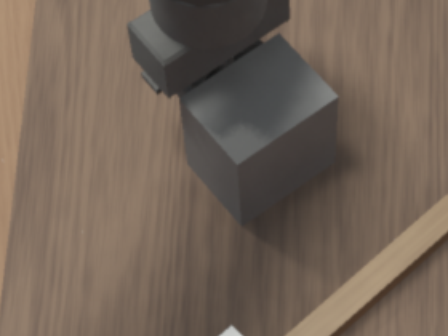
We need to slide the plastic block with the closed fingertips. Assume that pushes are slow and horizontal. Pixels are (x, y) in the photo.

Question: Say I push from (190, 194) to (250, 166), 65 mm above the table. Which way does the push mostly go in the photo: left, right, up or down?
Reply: right

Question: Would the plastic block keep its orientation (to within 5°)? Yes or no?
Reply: No
